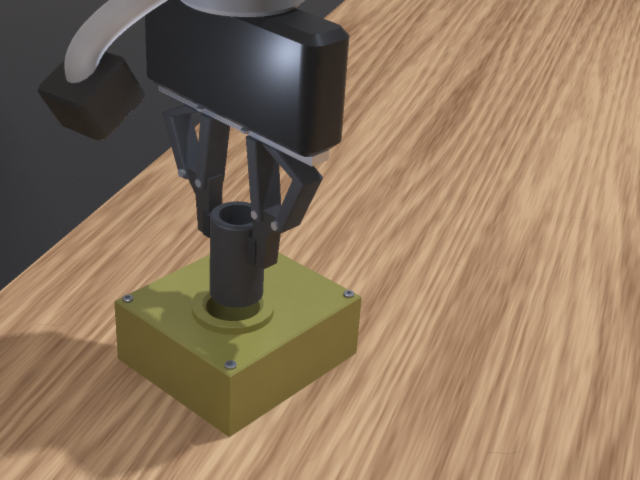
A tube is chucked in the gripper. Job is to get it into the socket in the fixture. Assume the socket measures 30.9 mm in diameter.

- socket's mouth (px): [233, 303]
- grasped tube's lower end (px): [236, 291]
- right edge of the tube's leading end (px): [263, 292]
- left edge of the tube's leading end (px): [209, 291]
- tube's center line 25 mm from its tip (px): [237, 255]
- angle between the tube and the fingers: 2 degrees
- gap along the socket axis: 6.7 mm
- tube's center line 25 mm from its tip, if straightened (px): [237, 254]
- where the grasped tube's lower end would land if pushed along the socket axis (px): [236, 301]

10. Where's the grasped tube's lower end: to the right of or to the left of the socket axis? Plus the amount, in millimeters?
1.8 mm right

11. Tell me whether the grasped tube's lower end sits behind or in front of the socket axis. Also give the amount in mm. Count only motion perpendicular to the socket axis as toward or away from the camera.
1.7 mm behind

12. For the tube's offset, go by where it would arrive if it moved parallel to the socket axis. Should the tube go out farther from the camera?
No

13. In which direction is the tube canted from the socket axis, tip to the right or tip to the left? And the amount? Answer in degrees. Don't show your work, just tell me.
0 degrees
